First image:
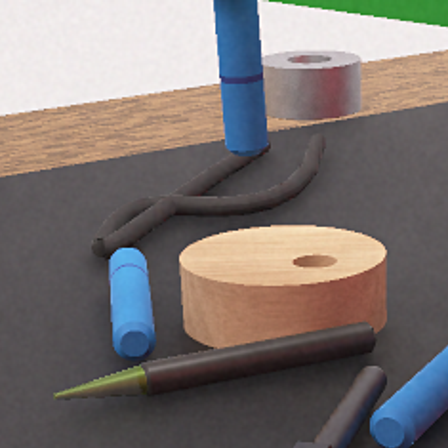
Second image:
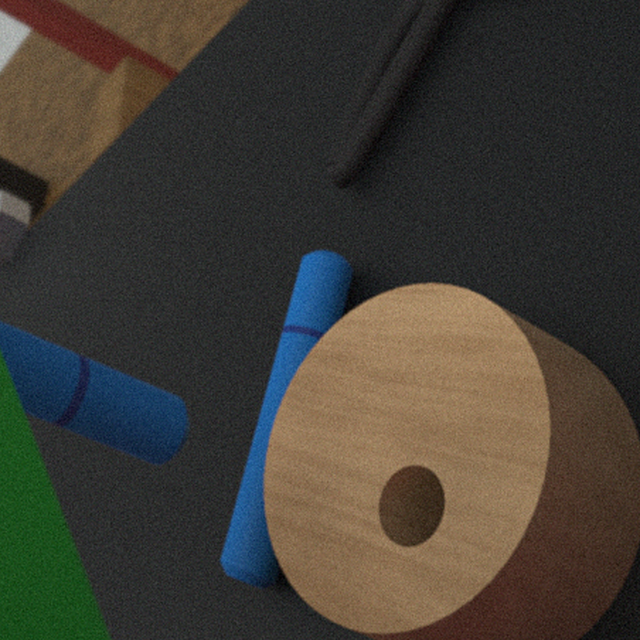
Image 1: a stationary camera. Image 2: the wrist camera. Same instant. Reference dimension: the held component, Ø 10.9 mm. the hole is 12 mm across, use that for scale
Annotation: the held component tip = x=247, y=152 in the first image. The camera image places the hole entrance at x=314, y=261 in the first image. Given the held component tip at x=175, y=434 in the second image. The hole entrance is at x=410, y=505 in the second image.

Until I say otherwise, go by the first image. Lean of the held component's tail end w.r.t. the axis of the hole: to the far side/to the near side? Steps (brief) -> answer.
If it were straight, the held component would be seen about 77° from end-on
It's seen about 75° from end-on
Its tail end leans 77 - 75 = 2° to the near side, so its tip points to the far side
Final answer: Near side

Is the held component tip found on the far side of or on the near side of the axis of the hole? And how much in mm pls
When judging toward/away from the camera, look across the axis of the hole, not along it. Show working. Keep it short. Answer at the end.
The first image: tip at x=247, y=152, hole at x=314, y=261
The second image: tip at x=175, y=434, hole at x=410, y=505
Let g be the gap along the axis, d the offset away from the first image's camera, and s the offset to the right in the first image
s ≈ -16.4 mm
In the first image it looks 28.1 mm out along the axis: 0.96 g + 0.29 d + 0.01 s = 28.1
In the second image it looks 5.8 mm across the axis (down is positive): -0.99 d - 0.11 s = 5.8
Solving: g = 30.7 mm, d = -4.0 mm
Final answer: 4.0 mm to the near side

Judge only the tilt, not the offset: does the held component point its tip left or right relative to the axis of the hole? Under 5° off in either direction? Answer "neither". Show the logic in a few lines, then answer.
Tip at x=247, y=152
30 mm back along its center line: x=238, y=33
If it were straight, that would be at x=241, y=32
The difference has a component of 3.9 px left
At about 4.04 px/mm, that's 3.9 / 4.04 = 1.0 mm
Its tail end leans asin(1.0 / 30) = 2° that way, so its tip points right
Final answer: neither
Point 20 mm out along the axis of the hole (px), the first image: x=312, y=187
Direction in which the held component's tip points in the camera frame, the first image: [0.05, 0.90, 0.44]
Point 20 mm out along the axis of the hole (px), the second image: x=306, y=454
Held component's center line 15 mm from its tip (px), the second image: x=93, y=400
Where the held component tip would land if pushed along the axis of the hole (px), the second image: x=327, y=504
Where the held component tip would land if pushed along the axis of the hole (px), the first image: x=252, y=268
